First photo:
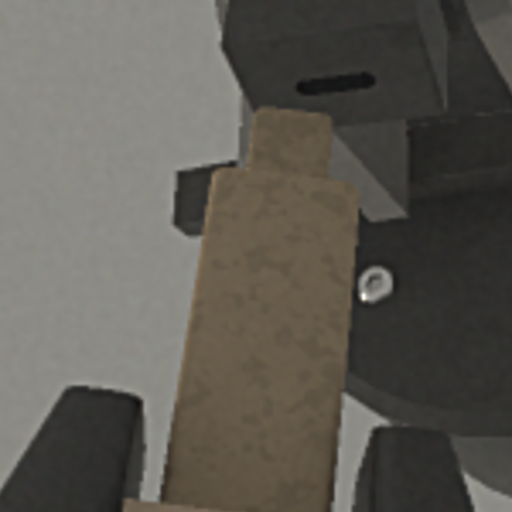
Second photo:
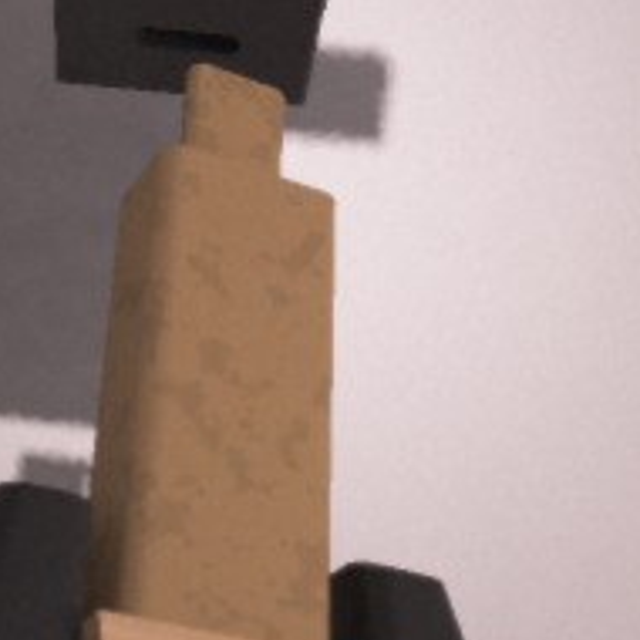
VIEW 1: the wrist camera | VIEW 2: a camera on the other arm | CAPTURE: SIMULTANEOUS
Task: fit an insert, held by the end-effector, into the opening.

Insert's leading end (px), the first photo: (294, 116)
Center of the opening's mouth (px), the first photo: (335, 84)
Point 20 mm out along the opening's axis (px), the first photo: (317, 274)
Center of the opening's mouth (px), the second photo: (185, 41)
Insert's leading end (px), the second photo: (236, 83)
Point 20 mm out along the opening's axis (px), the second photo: (163, 297)
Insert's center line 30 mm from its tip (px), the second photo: (208, 506)
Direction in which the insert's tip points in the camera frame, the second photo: [0.03, -0.83, 0.55]
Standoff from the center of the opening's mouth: 3 mm
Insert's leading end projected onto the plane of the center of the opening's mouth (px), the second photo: (238, 46)
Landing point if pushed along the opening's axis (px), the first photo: (297, 89)
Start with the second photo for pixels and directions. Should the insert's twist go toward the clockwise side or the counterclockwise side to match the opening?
counterclockwise
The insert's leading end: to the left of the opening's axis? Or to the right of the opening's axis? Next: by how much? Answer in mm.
Right, 4 mm
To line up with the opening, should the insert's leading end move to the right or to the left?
Left
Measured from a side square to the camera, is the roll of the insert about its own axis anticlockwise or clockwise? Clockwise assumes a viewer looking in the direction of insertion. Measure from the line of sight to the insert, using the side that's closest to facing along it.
Clockwise
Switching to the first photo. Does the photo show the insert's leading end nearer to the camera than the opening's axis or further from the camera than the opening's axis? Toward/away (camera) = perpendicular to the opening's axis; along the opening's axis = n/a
Further
